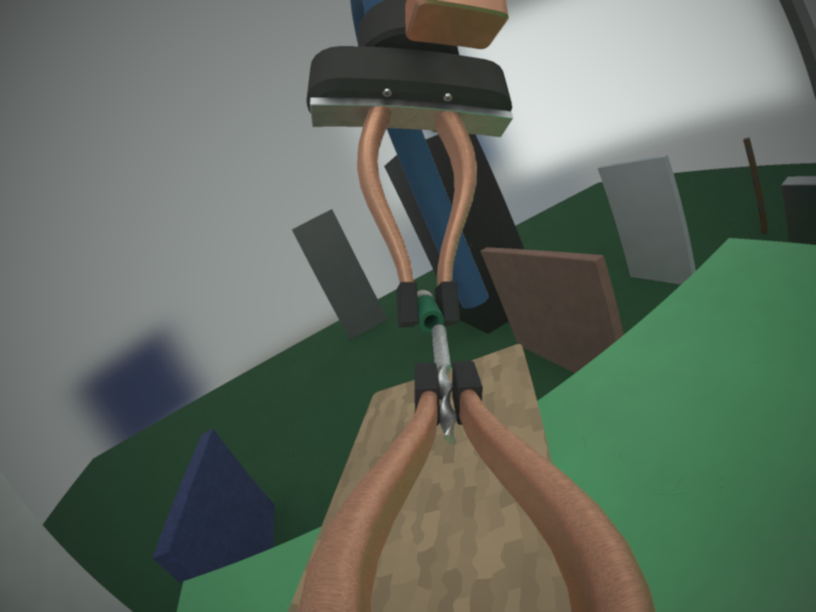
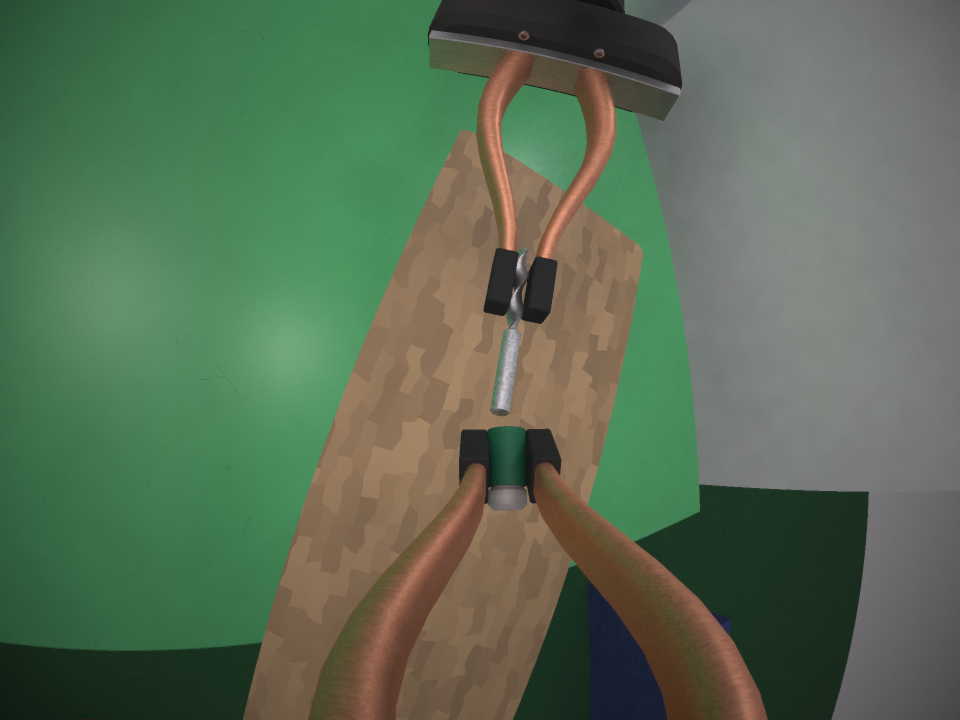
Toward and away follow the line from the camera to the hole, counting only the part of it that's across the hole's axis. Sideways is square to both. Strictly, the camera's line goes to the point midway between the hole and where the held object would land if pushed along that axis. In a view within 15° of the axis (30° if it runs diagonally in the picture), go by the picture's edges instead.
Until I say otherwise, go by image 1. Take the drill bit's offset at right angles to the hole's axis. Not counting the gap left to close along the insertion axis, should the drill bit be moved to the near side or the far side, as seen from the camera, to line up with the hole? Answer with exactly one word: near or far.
near

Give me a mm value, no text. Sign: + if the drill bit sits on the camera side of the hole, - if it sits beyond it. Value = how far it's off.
-2

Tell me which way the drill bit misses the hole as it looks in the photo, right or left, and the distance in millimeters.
Right, 1 millimeter

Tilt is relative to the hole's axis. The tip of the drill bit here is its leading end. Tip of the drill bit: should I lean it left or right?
Left.
